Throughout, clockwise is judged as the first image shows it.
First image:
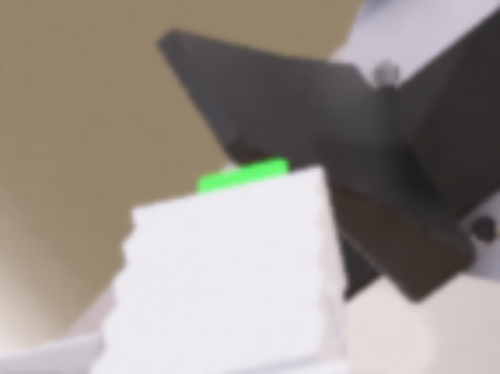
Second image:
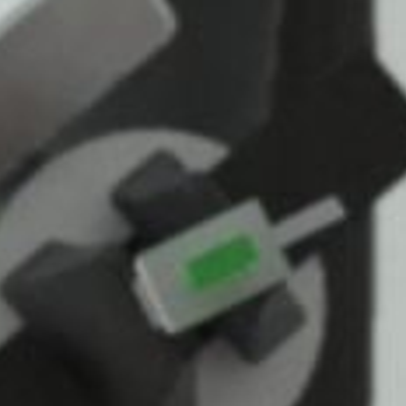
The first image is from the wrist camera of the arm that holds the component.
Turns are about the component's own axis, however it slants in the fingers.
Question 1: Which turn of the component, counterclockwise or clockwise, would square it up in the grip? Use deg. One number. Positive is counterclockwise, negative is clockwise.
-14
